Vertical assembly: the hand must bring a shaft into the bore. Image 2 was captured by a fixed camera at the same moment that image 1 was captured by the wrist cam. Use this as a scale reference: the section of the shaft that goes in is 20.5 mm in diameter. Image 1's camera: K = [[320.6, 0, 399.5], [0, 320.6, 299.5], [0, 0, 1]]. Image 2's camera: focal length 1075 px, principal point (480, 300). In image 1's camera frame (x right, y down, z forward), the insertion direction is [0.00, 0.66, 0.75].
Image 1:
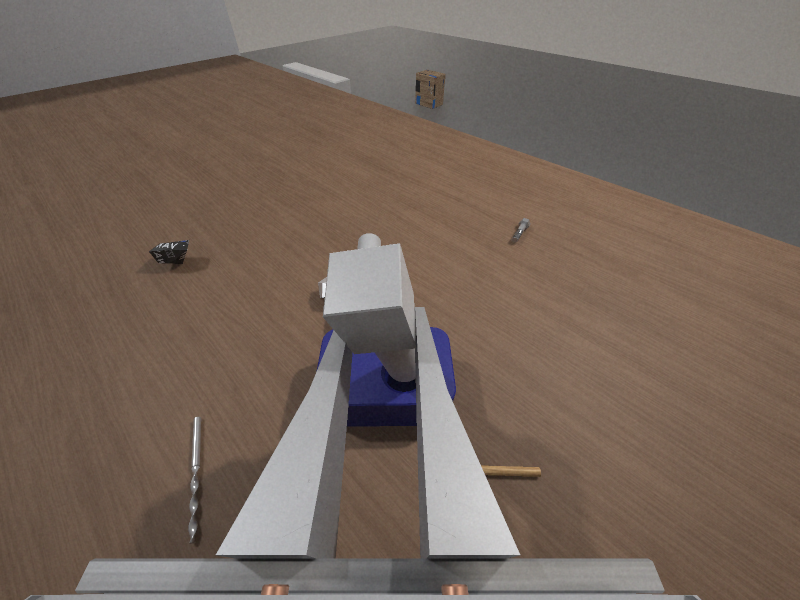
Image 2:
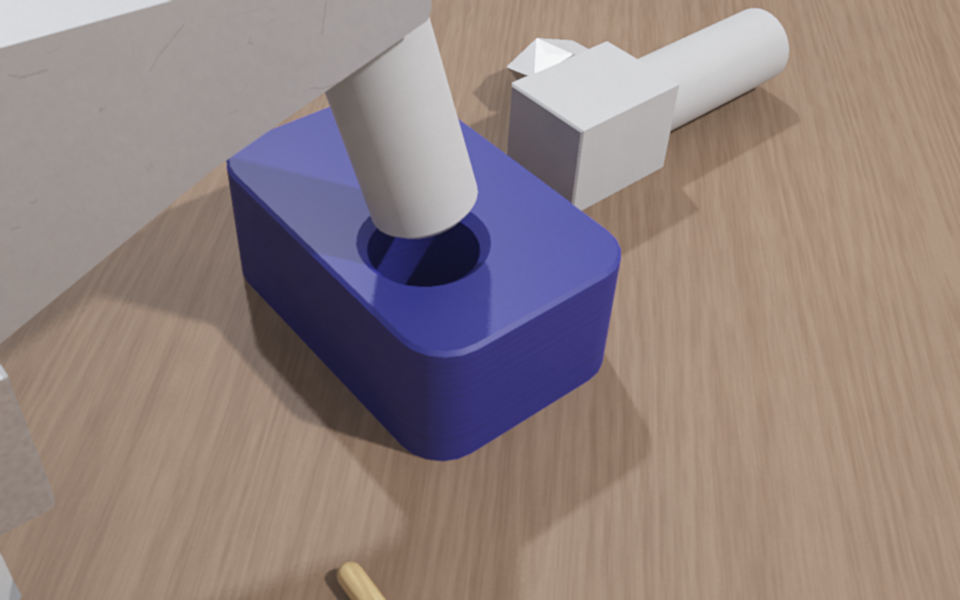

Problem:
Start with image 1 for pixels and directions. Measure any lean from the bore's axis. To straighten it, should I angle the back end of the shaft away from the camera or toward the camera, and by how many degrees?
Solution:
Away from the camera, 11 degrees
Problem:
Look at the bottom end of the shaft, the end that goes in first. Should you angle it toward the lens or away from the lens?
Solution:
toward
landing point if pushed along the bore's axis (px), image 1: (405, 371)
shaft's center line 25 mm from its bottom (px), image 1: (397, 347)
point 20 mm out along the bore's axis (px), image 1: (404, 352)
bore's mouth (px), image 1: (404, 371)
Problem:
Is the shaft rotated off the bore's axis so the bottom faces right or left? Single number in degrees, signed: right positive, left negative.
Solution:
10
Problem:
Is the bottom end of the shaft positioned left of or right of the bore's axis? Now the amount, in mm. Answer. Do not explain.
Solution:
0.8 mm right
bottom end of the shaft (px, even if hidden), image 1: (405, 364)
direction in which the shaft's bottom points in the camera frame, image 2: [0.22, 0.72, 0.66]
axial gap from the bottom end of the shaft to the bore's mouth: 8.2 mm
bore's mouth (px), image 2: (423, 240)
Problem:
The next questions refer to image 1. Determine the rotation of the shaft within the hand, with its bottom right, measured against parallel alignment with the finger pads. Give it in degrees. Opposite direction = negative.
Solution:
10
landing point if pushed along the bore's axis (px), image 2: (426, 242)
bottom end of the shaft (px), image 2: (426, 209)
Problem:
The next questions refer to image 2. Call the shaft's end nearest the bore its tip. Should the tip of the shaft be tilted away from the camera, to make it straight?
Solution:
Yes
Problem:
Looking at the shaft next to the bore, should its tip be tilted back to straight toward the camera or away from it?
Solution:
Its tip should be tilted back away from the camera.
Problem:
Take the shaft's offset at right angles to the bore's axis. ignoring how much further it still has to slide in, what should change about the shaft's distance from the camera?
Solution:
make it farther
